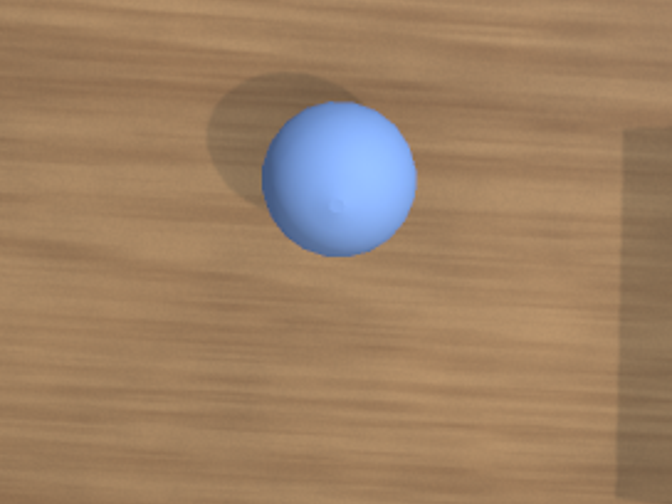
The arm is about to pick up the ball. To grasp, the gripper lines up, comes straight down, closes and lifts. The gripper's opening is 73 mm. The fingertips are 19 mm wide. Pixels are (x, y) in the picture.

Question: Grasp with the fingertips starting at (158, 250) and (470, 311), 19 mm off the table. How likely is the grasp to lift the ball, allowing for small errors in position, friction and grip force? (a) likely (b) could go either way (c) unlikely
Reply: c
